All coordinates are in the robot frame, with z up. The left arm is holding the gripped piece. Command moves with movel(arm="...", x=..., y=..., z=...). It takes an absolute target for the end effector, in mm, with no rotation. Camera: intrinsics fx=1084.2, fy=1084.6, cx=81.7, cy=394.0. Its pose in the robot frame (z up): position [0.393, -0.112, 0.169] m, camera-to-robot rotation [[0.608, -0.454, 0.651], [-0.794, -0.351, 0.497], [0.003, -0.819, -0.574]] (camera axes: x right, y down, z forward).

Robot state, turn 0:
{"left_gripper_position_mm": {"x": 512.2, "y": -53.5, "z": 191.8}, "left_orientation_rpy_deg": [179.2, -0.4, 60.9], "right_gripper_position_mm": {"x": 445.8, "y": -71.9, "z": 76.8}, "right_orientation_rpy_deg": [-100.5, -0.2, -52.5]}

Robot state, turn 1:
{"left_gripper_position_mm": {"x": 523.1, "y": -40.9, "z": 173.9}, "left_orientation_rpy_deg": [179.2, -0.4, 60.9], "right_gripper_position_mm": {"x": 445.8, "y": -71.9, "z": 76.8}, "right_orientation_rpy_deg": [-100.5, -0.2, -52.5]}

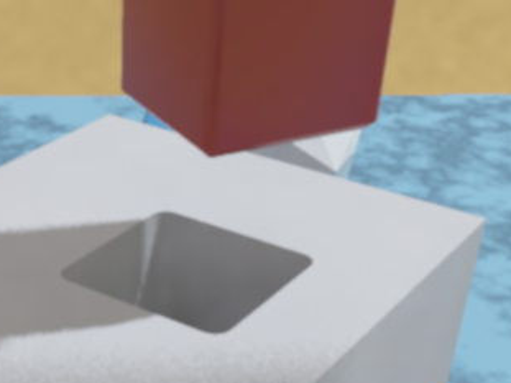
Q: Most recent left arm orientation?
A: [179.2, -0.4, 60.9]

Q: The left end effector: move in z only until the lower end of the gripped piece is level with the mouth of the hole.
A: movel(arm="left", x=523.1, y=-40.9, z=150.8)

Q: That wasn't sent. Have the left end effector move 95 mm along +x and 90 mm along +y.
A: movel(arm="left", x=618.1, y=49.1, z=173.9)
